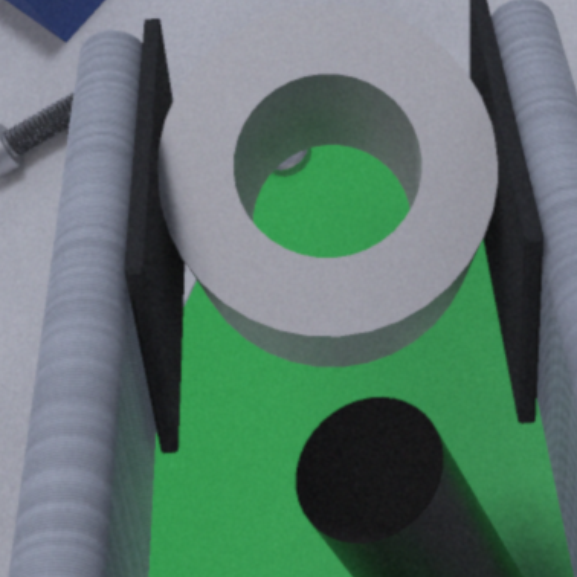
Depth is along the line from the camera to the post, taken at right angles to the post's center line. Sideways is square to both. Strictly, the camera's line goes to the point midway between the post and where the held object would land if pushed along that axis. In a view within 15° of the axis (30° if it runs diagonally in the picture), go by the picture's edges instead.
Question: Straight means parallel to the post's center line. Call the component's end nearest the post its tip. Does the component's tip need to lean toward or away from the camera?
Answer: It needs to lean toward the camera.

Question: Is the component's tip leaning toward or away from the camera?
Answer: It's leaning away from the camera.

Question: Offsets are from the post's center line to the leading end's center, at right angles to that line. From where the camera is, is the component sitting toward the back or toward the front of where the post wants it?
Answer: back

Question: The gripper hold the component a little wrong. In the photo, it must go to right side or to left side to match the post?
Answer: Left side

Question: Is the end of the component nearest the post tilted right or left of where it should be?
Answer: left
